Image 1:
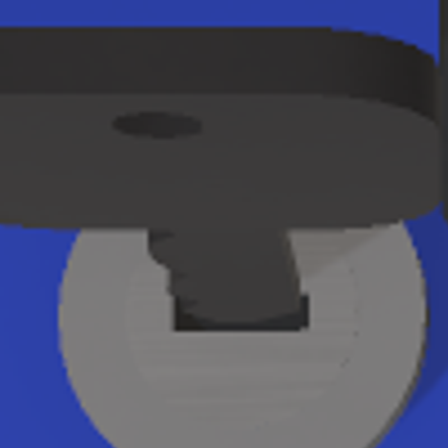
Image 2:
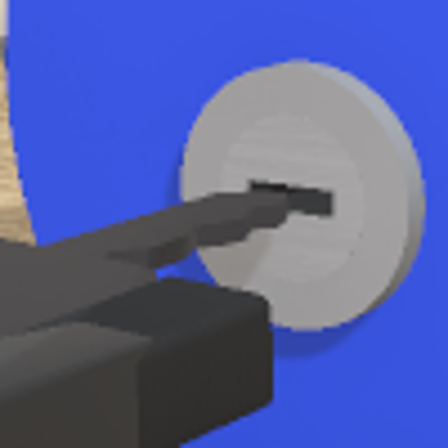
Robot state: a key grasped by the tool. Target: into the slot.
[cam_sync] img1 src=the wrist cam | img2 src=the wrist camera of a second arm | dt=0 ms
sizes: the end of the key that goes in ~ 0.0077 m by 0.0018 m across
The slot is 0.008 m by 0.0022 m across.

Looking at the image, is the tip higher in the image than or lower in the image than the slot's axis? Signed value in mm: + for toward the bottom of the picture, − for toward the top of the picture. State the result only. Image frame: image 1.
0.0
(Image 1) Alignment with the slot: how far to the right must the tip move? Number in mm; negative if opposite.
0.0
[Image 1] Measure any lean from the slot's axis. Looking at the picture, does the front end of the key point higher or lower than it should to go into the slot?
lower
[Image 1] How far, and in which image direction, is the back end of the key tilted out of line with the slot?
4° to the right
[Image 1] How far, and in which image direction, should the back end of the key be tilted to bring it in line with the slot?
4° to the left
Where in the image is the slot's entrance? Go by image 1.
(241, 312)
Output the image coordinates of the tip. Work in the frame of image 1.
(236, 306)
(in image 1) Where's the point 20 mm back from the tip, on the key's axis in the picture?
(206, 224)
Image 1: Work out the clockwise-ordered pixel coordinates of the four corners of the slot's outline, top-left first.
(173, 295), (309, 293), (309, 330), (172, 332)
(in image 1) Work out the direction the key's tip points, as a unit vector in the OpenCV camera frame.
[0.00, 0.14, 0.99]
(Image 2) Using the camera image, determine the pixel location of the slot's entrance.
(291, 198)
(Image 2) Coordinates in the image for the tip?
(276, 203)
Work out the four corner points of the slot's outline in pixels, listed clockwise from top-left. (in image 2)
(249, 179), (333, 191), (333, 218), (249, 206)
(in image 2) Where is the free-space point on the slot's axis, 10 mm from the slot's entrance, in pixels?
(220, 221)
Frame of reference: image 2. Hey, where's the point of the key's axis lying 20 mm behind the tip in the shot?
(111, 255)
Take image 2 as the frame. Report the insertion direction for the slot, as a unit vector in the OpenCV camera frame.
[0.63, -0.17, 0.76]
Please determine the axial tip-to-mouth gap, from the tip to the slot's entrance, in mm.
2.1 mm
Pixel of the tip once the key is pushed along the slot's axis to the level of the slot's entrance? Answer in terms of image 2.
(290, 198)
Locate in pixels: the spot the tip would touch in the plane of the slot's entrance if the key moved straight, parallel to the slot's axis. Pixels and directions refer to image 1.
(241, 312)
